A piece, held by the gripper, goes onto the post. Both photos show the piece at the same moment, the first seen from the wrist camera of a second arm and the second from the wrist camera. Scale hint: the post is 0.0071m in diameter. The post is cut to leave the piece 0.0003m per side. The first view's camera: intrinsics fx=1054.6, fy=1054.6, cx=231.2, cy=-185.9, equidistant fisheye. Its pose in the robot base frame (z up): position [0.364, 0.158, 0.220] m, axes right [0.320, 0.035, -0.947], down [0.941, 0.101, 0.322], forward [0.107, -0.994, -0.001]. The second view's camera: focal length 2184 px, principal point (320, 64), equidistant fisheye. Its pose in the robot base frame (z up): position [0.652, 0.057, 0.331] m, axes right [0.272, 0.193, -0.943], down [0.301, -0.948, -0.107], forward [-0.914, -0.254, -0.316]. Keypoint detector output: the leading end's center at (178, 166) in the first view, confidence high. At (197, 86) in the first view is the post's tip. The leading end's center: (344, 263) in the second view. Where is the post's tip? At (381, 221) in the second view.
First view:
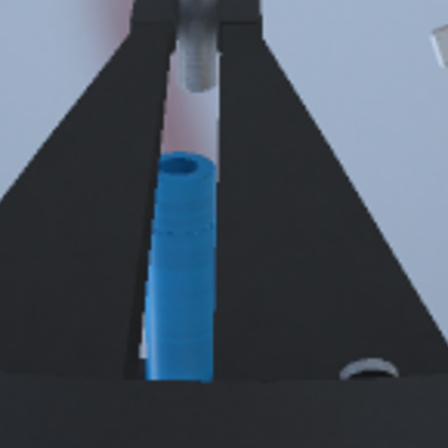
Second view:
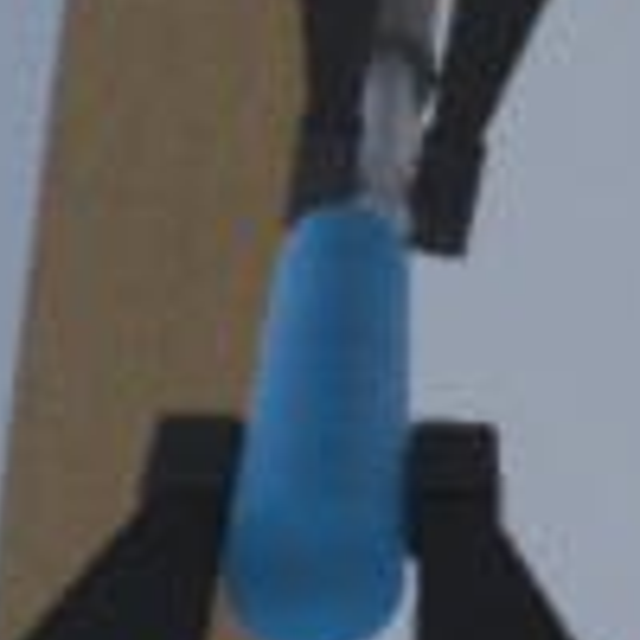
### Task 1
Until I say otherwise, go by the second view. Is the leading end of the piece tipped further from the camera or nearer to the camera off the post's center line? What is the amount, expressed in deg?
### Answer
0°

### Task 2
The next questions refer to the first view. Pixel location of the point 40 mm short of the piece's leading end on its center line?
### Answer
(182, 341)

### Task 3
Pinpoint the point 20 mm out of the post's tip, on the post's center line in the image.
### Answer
(198, 185)

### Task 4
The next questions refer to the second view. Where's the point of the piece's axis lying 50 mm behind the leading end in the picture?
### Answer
(325, 453)

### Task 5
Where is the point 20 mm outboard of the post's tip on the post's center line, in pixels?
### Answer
(378, 280)

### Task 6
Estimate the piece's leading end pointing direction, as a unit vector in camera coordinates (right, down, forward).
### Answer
[0.04, -0.25, 0.97]

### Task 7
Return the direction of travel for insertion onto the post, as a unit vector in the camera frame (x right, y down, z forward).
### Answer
[0.04, -0.25, 0.97]

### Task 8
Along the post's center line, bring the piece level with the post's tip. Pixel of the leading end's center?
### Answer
(349, 216)

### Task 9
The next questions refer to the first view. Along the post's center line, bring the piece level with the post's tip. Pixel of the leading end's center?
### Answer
(177, 86)

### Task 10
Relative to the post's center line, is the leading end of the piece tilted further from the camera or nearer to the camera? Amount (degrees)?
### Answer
0°
